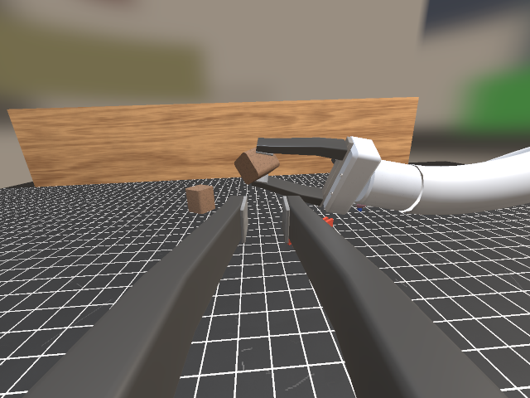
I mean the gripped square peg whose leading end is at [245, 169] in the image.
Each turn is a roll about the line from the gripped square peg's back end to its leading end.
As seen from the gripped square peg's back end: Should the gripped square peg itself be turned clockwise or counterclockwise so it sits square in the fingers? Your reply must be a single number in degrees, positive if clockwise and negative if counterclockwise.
32
